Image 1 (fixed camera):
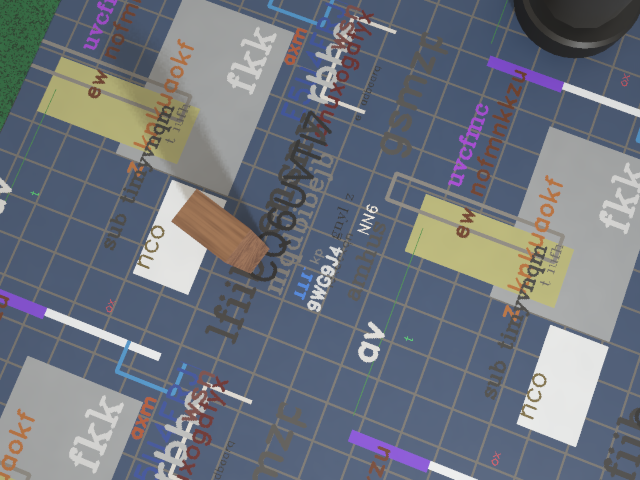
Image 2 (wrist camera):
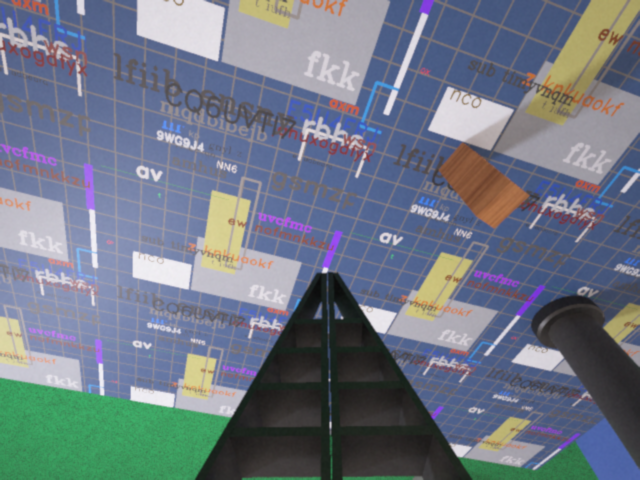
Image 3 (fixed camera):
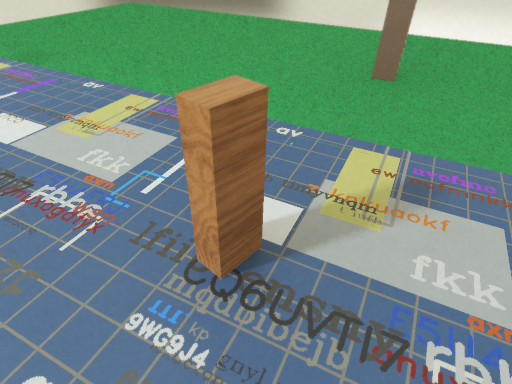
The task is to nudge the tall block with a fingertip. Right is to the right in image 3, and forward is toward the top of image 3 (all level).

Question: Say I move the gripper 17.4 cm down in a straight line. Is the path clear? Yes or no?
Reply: Yes
